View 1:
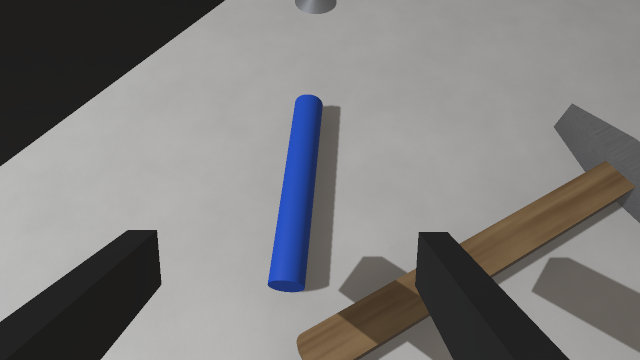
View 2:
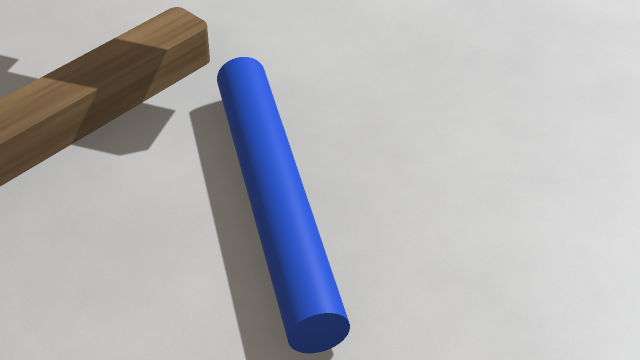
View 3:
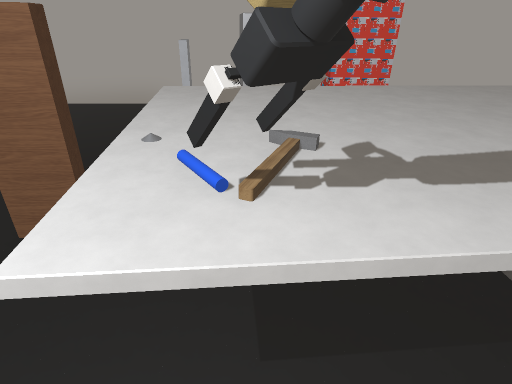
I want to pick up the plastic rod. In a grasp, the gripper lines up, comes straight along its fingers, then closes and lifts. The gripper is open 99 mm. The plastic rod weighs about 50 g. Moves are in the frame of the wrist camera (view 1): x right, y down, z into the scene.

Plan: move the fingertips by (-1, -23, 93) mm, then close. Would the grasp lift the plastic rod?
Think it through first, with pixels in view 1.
Open fingertips: (220, 191) and (378, 192)
Their height above the table: 29 mm
Way in: clear.
The fingers overlap it by 1 mm from their tips.
They meet a corner or a slope.
That's too steep for friction to hold.
Answer: No
